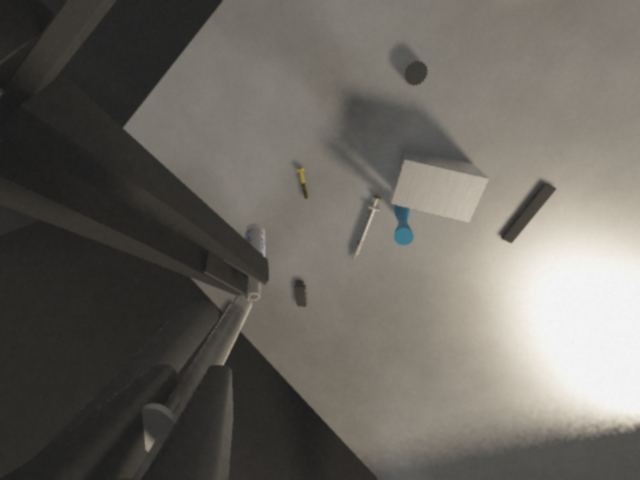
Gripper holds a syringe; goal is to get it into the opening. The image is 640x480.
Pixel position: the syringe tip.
[247, 294]

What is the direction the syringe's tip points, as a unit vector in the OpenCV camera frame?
[0.00, -0.18, 0.98]

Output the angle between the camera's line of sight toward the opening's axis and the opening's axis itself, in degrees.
55°

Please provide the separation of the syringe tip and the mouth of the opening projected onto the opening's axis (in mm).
2 mm

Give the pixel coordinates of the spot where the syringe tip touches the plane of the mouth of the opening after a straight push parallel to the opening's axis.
[247, 290]

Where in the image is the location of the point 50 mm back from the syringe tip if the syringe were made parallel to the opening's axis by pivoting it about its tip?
[244, 399]

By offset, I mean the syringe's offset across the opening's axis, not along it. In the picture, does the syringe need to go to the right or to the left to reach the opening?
It needs to go to the right.

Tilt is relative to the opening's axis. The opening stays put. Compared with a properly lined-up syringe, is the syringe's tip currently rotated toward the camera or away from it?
The tip is rotated 33° away from the camera.

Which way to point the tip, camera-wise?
Toward the camera.

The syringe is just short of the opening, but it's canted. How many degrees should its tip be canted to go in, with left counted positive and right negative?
+11°

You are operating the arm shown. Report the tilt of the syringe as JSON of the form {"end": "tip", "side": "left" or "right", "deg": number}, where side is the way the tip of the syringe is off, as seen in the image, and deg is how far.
{"end": "tip", "side": "right", "deg": 11}

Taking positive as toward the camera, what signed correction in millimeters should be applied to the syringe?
-5 mm

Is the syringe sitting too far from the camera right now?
No

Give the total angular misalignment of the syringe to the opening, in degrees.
34°
